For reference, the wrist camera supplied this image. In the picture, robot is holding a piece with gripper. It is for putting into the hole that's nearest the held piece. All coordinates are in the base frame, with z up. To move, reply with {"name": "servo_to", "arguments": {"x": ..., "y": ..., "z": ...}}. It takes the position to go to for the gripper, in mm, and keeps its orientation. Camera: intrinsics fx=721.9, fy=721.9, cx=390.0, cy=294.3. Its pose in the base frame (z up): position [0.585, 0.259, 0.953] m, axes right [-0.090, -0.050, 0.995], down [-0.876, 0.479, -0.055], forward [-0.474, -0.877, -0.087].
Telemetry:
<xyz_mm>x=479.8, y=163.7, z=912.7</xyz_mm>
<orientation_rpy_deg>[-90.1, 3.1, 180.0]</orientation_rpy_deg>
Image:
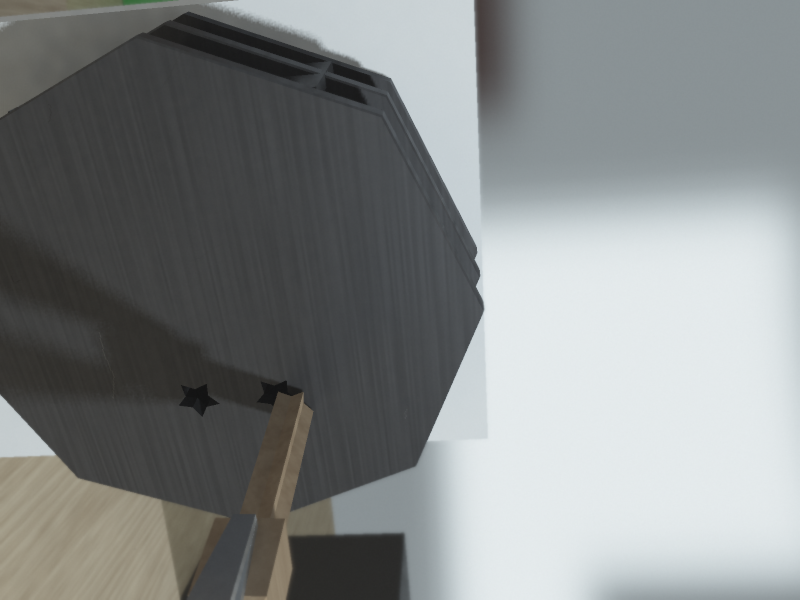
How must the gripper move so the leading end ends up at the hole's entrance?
{"name": "servo_to", "arguments": {"x": 482.5, "y": 163.5, "z": 909.0}}
